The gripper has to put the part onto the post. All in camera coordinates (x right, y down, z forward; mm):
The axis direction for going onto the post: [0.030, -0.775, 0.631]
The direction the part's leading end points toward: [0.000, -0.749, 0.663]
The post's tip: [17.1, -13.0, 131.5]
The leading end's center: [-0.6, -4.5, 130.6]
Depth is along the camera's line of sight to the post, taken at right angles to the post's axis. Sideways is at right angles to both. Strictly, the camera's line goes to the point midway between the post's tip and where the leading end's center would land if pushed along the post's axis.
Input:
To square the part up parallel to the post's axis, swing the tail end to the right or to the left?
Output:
left
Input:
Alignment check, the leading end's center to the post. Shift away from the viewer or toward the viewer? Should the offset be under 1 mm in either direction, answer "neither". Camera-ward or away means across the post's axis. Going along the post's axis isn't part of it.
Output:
toward
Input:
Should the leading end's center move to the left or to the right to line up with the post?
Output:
right
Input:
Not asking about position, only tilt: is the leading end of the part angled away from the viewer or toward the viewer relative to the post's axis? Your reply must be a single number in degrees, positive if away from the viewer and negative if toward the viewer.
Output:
2
